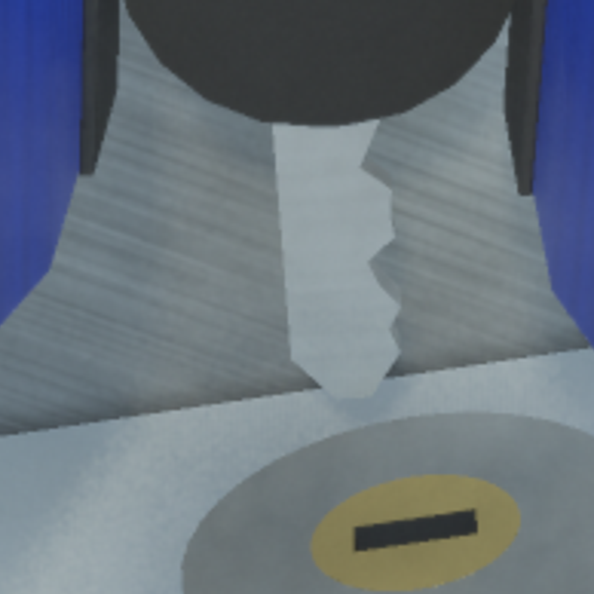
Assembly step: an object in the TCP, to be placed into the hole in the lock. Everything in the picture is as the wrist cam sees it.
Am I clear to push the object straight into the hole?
Not yet. Swing the object's back end 5 degrees to the left, pivoting on its tip. Shift the object 2.3 mm to the right and 4.3 mm nearer to the camera. Then guide it straight in.

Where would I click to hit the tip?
(353, 388)

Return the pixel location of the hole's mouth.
(415, 530)

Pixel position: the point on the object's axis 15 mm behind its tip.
(337, 171)

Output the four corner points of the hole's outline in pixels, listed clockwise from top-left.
(353, 527), (475, 509), (478, 534), (353, 553)

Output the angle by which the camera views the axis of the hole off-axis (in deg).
59

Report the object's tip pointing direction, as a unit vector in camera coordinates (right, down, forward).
[0.06, 0.96, 0.27]

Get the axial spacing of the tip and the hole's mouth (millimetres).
8.5

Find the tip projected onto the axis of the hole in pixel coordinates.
(395, 412)

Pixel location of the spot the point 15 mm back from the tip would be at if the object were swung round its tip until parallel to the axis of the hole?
(315, 174)

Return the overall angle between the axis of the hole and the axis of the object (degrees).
5
